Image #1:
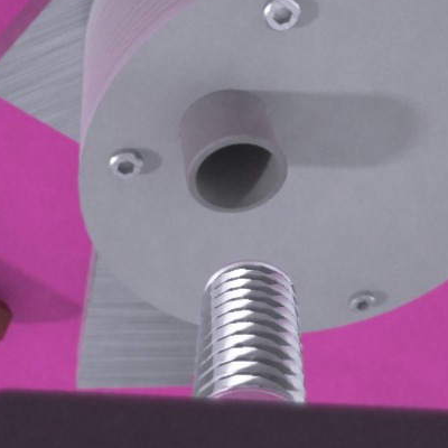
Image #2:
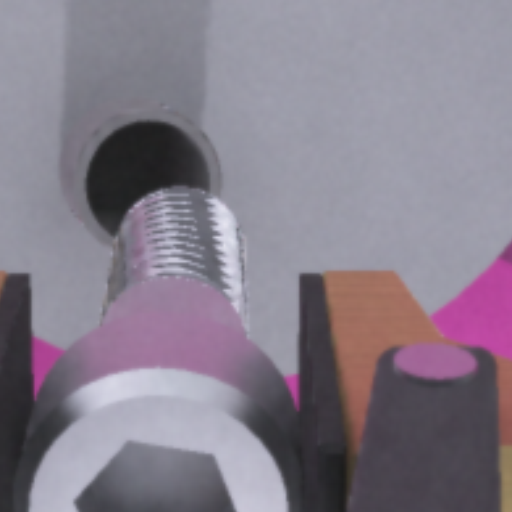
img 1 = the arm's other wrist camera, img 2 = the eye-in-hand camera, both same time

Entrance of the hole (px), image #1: (237, 177)
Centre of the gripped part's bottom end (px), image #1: (249, 297)
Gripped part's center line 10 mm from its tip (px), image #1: (249, 354)
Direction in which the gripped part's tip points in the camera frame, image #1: [0.00, -0.37, 0.93]
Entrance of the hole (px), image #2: (148, 183)
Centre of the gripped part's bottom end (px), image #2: (180, 247)
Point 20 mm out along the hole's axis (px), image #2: (183, 213)
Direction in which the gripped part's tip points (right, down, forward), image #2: [0.00, -0.23, 0.97]
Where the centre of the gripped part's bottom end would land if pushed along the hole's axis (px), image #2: (138, 206)
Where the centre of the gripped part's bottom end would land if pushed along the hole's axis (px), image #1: (223, 172)
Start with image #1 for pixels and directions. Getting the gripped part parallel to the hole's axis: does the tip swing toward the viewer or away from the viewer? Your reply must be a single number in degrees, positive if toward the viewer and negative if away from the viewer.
15
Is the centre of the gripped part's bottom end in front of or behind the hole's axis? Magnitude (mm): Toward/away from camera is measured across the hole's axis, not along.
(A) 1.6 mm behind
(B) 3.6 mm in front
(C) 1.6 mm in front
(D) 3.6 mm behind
C
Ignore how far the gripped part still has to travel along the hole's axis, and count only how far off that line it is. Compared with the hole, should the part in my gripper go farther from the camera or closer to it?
It should go farther from the camera.
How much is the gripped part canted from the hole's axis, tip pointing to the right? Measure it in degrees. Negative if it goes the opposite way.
8
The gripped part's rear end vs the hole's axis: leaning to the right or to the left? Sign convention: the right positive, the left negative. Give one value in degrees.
-8
